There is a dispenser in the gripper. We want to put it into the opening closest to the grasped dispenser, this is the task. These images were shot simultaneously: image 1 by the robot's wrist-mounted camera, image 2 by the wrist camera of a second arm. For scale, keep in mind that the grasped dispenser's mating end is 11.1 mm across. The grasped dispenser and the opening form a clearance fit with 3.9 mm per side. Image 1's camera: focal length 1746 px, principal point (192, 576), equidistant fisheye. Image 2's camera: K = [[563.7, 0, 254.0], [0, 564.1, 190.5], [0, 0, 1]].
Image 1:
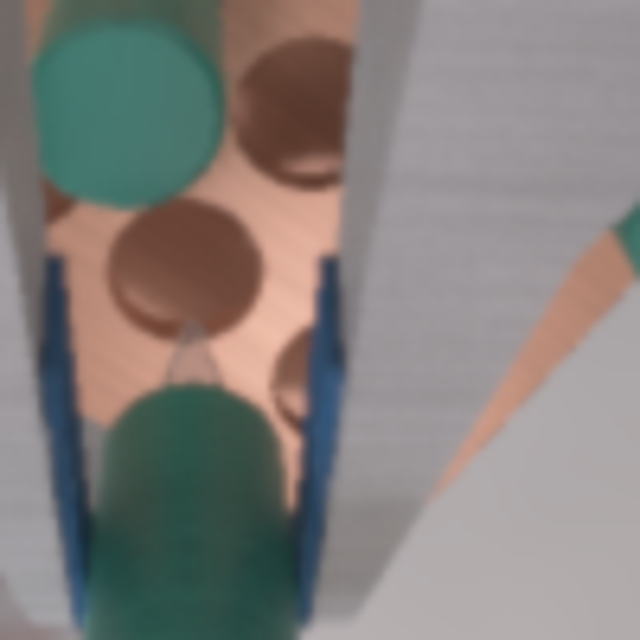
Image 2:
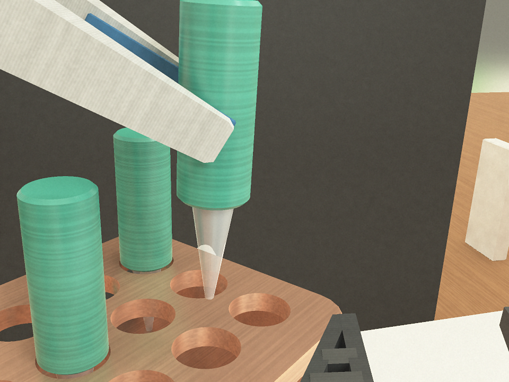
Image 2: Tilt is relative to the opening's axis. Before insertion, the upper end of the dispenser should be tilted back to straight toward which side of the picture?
Left

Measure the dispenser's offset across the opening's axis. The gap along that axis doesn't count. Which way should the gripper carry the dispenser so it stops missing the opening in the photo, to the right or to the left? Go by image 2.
It should carry it to the left.

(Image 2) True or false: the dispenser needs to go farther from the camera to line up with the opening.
False
